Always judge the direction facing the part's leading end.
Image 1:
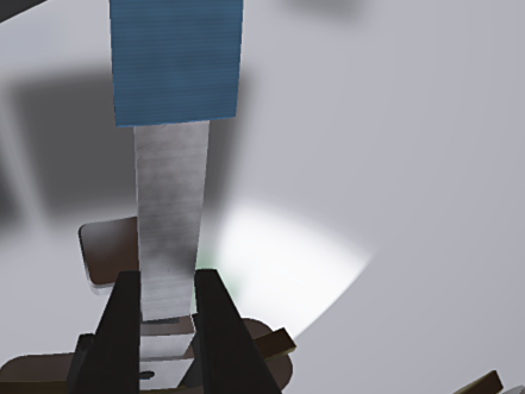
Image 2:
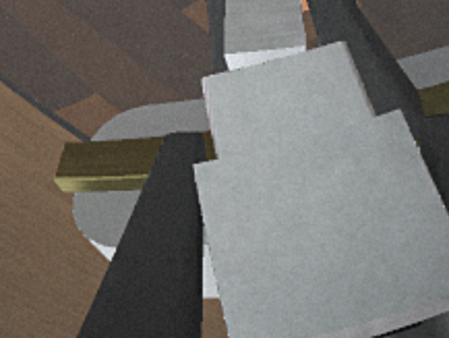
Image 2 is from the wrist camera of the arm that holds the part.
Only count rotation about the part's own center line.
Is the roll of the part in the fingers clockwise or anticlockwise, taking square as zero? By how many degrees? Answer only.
clockwise, 7°
